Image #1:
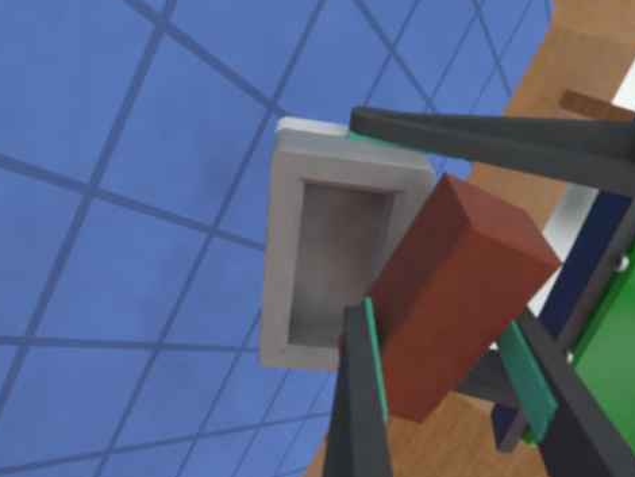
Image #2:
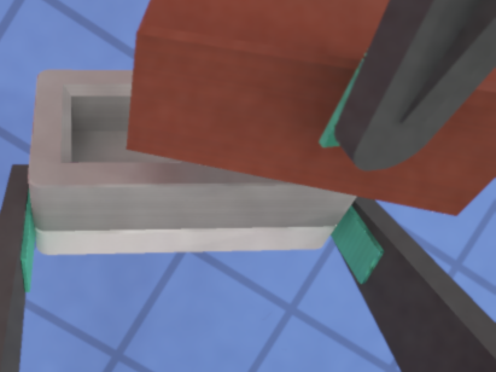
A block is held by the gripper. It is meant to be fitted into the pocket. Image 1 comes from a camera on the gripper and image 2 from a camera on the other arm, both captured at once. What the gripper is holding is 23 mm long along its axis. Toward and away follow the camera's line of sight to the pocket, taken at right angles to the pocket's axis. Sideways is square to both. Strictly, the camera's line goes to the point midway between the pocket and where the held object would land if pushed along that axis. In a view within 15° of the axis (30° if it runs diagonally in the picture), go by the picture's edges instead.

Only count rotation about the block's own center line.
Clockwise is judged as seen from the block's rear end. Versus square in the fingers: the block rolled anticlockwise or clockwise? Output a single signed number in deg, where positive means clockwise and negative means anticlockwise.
+25
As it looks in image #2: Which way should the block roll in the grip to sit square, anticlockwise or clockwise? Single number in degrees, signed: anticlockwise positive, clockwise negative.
+25
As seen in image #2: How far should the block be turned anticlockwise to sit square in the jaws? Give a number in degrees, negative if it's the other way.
+25
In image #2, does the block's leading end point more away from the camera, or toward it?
Away
